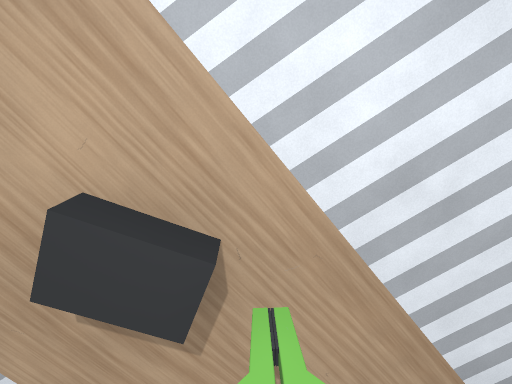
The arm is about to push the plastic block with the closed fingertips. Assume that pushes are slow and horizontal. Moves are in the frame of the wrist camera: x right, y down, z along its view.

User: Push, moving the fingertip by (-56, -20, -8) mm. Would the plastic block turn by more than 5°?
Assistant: No

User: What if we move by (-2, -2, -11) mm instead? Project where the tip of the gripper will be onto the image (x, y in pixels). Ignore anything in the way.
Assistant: (267, 323)
